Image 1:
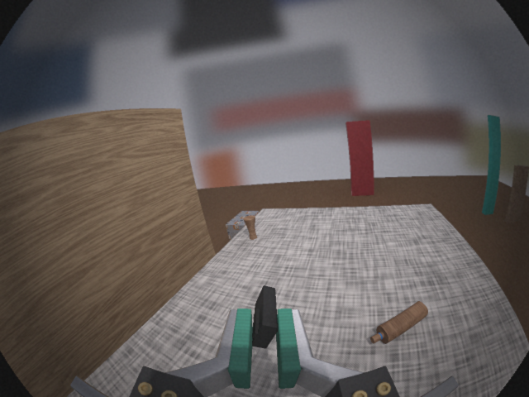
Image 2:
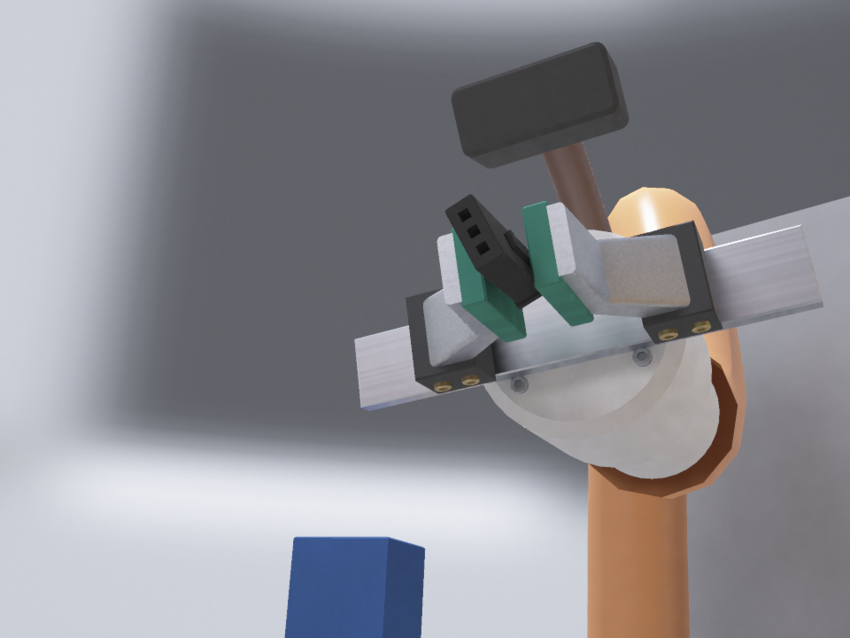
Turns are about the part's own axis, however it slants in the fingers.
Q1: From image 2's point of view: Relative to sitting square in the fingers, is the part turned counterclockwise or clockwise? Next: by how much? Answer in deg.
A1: counterclockwise, 18 deg

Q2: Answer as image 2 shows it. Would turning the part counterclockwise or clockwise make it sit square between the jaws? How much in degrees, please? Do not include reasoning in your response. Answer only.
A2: clockwise, 18 deg

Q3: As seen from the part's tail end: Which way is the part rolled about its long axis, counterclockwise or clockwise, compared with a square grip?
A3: clockwise

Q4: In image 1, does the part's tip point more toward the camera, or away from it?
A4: away
